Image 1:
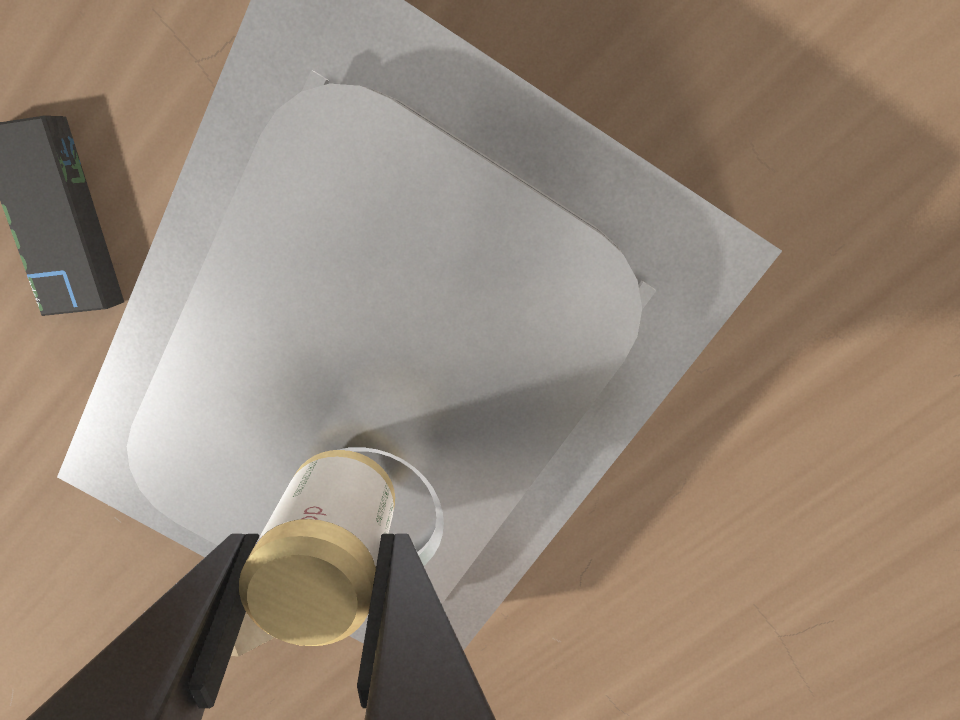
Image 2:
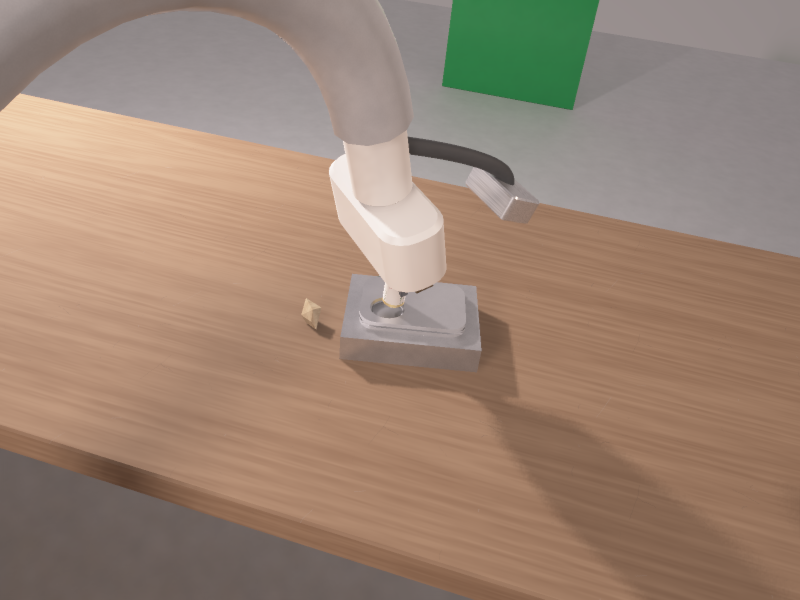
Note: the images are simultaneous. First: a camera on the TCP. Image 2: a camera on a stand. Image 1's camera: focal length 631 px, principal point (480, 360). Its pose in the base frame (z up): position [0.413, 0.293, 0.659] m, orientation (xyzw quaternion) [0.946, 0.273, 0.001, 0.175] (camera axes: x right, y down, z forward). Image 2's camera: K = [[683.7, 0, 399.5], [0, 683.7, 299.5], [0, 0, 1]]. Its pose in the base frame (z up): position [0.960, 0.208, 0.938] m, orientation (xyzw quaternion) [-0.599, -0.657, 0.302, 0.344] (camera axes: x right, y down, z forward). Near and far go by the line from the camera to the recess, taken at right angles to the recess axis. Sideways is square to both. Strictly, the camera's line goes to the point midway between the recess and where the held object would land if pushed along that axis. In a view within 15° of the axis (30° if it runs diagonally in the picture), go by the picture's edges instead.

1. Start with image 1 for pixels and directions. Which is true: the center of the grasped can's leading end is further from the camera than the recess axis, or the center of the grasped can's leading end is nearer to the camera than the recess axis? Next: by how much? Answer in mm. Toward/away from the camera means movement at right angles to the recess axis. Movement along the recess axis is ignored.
5.4 mm nearer
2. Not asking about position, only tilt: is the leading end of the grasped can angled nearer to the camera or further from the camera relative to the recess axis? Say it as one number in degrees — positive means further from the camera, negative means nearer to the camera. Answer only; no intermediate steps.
3
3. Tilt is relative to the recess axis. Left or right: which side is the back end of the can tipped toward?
Right
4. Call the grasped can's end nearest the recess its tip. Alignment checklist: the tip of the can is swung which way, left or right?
left
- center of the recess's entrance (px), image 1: (366, 517)
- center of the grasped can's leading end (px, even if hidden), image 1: (345, 491)
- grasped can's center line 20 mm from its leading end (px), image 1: (322, 549)
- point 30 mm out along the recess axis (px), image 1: (320, 616)
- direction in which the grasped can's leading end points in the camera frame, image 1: [0.00, -0.32, 0.95]
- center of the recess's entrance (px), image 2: (387, 307)
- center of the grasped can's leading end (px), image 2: (393, 301)
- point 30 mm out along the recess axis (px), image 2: (390, 282)
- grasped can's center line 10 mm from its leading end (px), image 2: (394, 294)
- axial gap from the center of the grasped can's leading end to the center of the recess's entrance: 2.5 mm
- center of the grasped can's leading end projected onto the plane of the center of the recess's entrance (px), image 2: (392, 303)
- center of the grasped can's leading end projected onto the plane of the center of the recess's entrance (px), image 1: (348, 485)
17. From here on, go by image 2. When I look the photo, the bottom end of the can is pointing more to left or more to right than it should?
left
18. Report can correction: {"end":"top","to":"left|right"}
{"end":"top","to":"left"}
